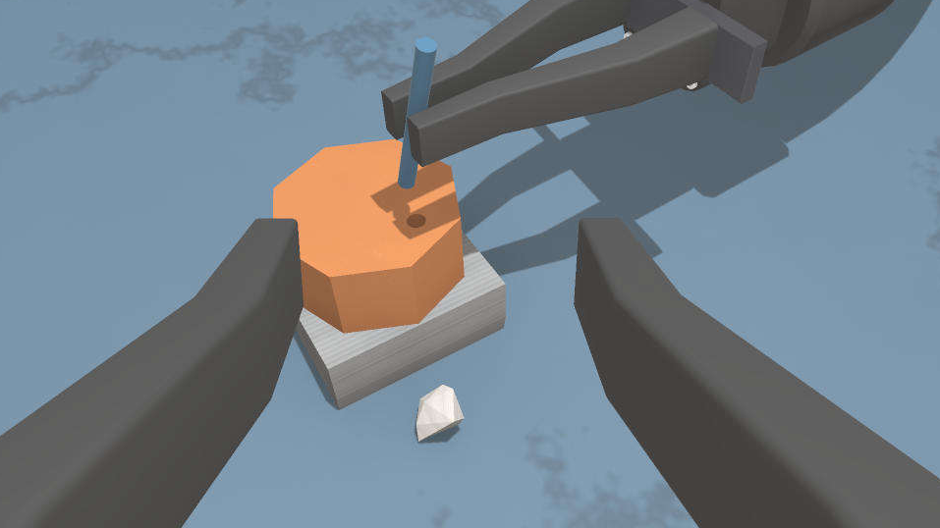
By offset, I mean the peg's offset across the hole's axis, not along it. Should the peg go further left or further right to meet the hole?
right
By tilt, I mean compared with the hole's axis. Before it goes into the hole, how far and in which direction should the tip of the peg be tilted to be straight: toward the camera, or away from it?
10° toward the camera
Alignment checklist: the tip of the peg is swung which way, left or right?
left
